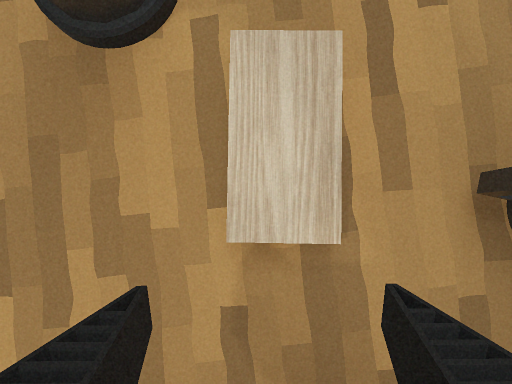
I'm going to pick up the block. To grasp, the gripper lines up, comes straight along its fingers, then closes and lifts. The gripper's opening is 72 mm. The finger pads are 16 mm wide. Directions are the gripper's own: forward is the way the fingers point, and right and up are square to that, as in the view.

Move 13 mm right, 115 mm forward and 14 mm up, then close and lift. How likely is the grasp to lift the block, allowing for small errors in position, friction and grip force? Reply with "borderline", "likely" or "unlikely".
borderline

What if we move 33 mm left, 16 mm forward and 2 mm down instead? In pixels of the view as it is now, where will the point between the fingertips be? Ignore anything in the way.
[169, 283]

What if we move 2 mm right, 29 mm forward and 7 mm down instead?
[271, 273]

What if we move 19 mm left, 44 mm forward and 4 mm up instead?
[217, 230]

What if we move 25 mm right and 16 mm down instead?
[344, 346]

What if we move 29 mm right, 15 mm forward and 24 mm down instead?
[347, 334]

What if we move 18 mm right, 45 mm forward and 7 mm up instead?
[310, 221]

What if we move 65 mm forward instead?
[264, 216]
